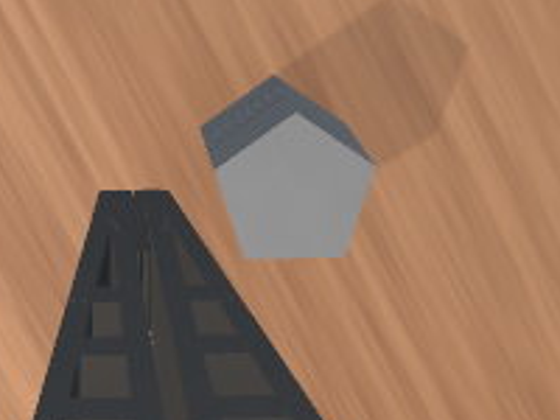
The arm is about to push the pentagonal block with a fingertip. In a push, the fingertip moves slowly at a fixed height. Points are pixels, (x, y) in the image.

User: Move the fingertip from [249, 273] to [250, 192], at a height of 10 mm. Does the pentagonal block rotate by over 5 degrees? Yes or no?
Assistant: Yes

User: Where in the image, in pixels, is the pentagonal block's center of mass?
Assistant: [283, 169]

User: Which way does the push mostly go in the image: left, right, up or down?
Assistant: up
